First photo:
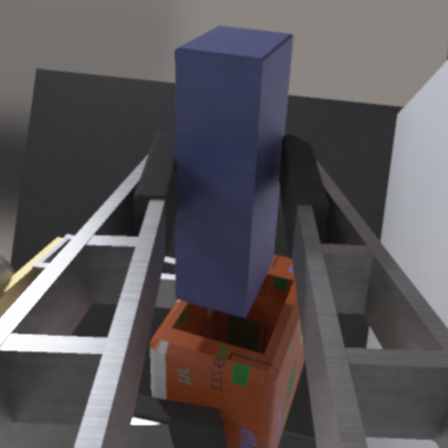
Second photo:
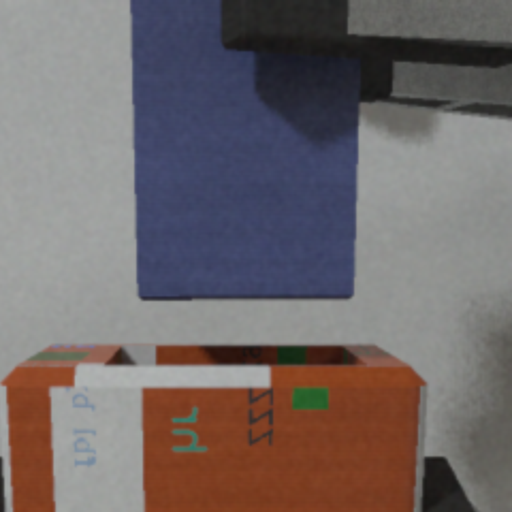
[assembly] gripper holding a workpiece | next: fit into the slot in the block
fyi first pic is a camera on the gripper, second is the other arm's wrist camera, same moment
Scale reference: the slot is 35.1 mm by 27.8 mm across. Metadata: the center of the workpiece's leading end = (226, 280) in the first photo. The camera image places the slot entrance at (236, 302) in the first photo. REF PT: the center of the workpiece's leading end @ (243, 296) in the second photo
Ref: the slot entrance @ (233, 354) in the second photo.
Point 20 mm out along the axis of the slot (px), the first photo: (239, 248)
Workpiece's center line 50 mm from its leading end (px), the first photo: (234, 125)
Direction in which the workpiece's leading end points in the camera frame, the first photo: [-0.04, 0.90, 0.44]
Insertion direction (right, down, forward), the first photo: [-0.03, 0.90, 0.44]
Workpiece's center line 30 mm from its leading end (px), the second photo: (243, 66)
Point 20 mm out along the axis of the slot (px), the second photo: (234, 211)
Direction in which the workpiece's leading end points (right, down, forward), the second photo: [0.01, 0.97, 0.25]
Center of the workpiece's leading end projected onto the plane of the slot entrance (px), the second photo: (242, 357)
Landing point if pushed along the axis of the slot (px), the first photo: (225, 302)
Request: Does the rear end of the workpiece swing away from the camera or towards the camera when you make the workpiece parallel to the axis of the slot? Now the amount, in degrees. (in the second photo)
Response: 0 degrees
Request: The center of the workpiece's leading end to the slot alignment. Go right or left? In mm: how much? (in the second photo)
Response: Left, 1.3 mm
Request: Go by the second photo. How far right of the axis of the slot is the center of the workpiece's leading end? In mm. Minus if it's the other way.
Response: +1.3
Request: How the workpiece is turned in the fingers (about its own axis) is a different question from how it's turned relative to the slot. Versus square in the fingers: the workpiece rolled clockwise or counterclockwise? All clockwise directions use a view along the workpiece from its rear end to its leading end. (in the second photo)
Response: Clockwise
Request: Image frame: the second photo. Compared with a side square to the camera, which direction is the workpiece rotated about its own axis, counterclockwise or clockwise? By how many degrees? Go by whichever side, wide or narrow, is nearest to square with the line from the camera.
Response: Counterclockwise, 2 degrees
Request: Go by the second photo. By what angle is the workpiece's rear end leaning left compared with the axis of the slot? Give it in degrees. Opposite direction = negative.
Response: 0
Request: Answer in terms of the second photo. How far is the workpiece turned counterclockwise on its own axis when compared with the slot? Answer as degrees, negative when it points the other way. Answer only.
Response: 0
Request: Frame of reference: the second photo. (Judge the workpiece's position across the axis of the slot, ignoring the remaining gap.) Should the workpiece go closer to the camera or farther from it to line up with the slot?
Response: Farther
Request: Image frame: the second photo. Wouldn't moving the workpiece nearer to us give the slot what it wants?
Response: No
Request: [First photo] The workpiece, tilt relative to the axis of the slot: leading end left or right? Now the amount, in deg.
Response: 0 degrees
